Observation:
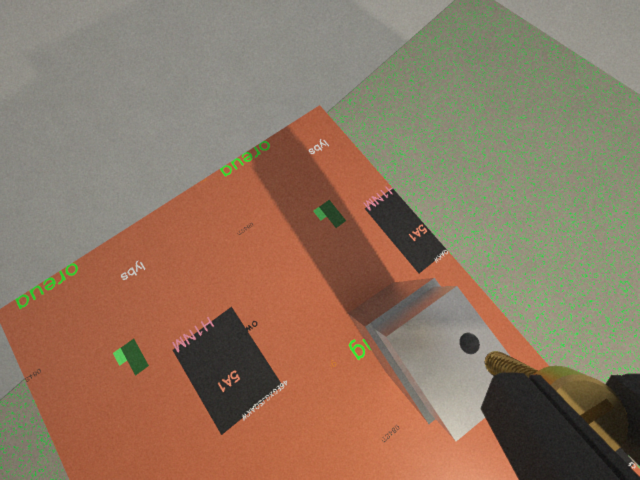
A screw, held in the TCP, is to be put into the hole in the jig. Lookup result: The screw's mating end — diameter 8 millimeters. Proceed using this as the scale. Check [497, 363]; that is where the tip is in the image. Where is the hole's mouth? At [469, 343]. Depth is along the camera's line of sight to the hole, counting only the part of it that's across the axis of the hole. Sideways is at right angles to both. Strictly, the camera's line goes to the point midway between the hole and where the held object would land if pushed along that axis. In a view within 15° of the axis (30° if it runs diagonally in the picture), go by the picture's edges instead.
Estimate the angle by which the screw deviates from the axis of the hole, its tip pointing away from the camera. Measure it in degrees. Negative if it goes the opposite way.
+5.6
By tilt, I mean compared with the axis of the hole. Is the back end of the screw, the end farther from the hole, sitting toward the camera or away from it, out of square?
Toward the camera
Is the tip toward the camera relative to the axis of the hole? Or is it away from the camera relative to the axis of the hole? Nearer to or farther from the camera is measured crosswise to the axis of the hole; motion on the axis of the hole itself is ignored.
toward
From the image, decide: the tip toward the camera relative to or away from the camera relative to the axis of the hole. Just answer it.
toward
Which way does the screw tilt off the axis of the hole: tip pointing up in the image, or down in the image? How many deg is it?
up, 5.8°
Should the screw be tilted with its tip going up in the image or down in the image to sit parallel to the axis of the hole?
down
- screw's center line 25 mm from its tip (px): [570, 406]
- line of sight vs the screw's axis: 32.3°
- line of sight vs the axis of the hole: 32.7°
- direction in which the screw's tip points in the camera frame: [0.12, 0.15, 0.98]
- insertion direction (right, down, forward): [-0.01, 0.21, 0.98]
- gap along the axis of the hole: 23.2 mm
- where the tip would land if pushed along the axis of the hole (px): [455, 346]
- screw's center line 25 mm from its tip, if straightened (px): [584, 399]
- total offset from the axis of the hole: 6.2 mm
